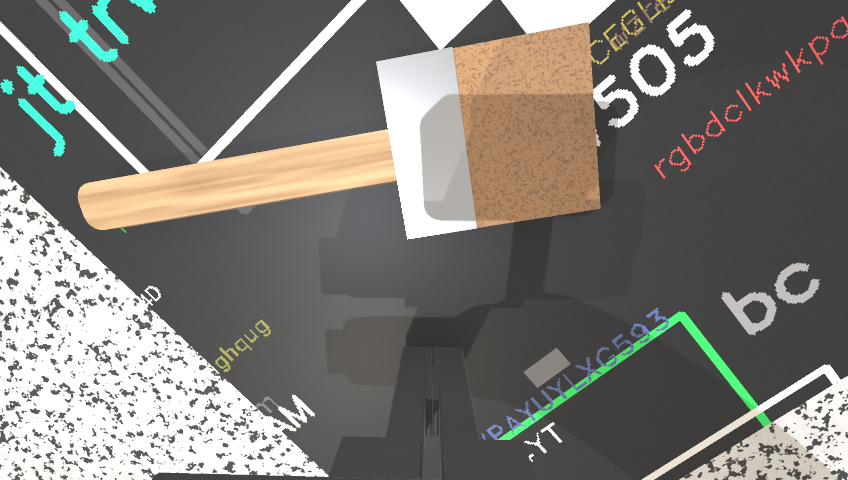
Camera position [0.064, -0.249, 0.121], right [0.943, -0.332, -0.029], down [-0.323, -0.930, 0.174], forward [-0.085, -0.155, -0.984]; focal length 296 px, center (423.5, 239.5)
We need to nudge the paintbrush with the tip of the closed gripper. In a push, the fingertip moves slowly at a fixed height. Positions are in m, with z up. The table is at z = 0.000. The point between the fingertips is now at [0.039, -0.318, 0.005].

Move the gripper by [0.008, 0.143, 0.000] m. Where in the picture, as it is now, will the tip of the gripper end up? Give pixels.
[320, 5]

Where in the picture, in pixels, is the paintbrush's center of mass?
[396, 156]

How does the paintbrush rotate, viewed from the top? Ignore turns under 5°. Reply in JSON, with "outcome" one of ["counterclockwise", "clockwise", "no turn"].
{"outcome": "clockwise"}
